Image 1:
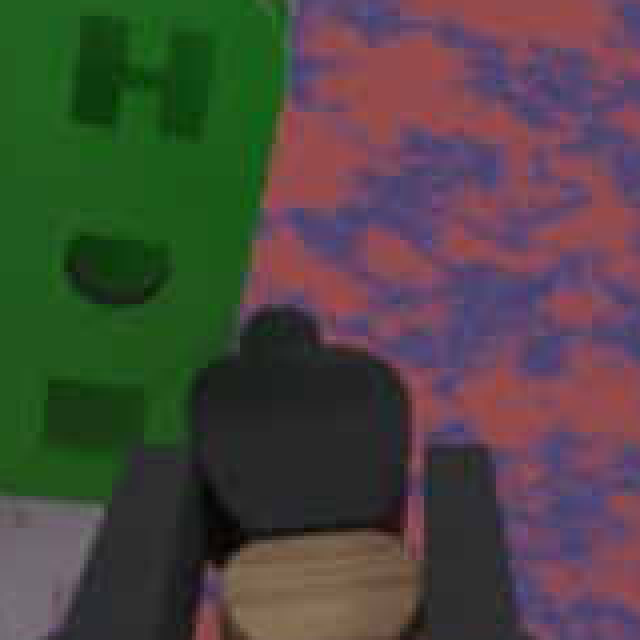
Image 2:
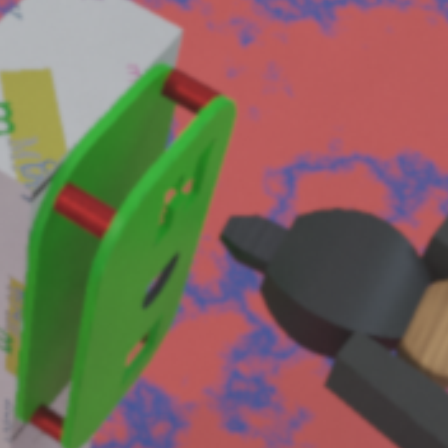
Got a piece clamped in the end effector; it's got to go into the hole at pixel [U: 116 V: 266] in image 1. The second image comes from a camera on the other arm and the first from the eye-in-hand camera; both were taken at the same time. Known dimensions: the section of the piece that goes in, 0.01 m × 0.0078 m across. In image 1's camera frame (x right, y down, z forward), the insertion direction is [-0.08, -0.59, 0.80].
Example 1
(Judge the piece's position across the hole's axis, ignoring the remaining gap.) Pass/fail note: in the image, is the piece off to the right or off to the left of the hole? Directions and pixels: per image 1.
Off to the right
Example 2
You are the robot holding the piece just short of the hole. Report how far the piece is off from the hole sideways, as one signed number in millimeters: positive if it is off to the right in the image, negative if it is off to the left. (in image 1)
+19 mm
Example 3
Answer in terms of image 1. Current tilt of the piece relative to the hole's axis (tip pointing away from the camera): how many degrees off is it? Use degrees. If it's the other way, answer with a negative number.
-1
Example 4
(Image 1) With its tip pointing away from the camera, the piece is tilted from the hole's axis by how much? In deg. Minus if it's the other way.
-1
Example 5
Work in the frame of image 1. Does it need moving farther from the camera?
No.
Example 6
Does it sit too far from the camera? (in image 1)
Yes.
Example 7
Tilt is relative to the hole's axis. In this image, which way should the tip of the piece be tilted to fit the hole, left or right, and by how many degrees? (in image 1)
Right, 6 degrees
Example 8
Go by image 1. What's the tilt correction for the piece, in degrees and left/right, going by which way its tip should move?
6° right
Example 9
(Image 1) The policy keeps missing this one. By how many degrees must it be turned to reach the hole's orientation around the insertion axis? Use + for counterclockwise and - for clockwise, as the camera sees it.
-11°
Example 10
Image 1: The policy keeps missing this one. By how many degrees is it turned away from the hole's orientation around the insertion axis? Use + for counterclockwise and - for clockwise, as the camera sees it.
11°
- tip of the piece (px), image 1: (276, 315)
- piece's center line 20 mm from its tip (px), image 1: (294, 426)
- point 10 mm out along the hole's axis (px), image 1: (109, 317)
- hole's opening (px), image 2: (160, 280)
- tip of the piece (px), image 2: (224, 227)
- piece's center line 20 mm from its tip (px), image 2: (318, 272)
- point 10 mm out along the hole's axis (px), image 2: (206, 308)
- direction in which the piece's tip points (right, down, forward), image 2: [-0.87, -0.46, 0.18]
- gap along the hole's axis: 3 mm
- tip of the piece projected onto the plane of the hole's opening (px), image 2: (212, 220)
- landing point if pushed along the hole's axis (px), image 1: (276, 302)
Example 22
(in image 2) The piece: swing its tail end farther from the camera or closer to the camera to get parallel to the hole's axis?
closer
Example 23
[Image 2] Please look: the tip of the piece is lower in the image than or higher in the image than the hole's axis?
higher
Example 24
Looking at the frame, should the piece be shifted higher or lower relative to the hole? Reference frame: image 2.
Lower
